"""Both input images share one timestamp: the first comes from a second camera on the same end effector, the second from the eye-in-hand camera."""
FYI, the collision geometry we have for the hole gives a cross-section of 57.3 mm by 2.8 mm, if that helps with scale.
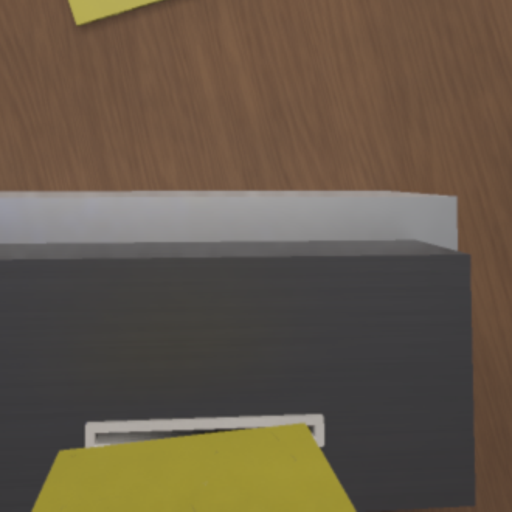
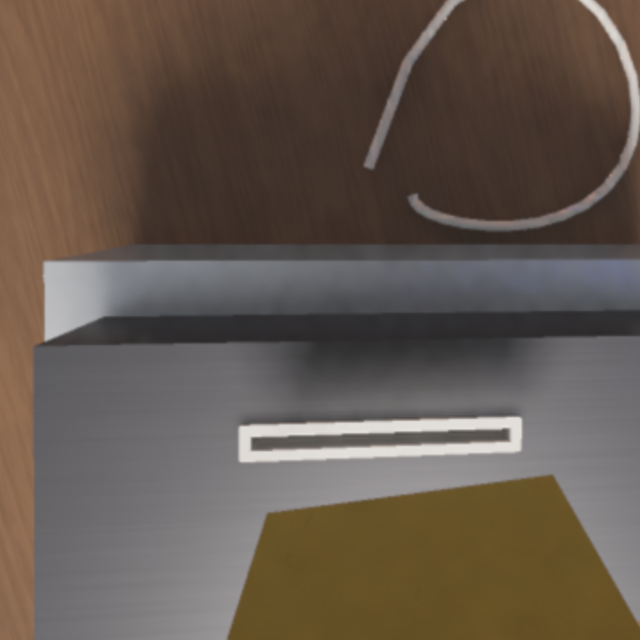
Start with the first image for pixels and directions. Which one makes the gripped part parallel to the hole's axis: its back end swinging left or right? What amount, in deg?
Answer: 1° right
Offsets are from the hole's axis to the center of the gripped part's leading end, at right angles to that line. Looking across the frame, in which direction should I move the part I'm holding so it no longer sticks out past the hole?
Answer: To the right.
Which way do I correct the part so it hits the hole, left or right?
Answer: right
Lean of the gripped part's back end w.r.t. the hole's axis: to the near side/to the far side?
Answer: near side
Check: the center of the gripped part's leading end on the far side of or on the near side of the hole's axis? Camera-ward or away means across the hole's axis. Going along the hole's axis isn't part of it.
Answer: near side
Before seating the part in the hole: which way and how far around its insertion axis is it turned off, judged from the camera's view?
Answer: counterclockwise 5°
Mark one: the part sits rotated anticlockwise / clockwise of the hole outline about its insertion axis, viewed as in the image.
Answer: anticlockwise
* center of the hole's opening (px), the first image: (206, 435)
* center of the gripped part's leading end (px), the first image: (184, 441)
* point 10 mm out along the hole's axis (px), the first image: (209, 453)
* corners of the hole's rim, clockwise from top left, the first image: (95, 434), (314, 426), (314, 437), (95, 445)
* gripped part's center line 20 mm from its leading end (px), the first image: (186, 482)
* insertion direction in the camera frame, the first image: [-0.09, 0.05, 0.99]
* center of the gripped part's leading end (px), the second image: (414, 498)
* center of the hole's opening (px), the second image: (383, 439)
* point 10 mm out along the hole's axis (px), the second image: (383, 455)
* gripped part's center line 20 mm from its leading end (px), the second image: (420, 553)
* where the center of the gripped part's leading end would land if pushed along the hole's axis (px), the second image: (412, 465)
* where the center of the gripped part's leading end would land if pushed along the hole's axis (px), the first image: (182, 412)
